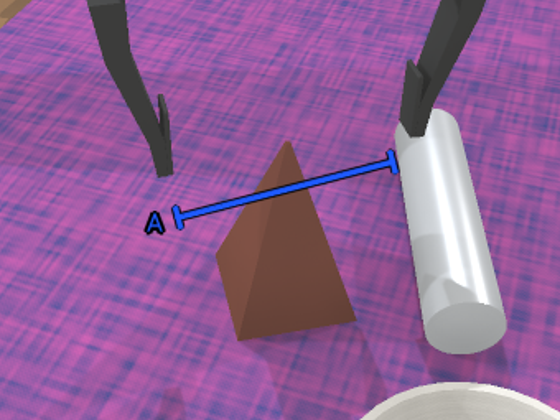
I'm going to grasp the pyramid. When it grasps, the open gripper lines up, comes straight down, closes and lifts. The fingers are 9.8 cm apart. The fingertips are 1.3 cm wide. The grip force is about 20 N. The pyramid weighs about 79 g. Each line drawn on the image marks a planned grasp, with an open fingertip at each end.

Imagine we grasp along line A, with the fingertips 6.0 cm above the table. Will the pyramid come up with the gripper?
Yes
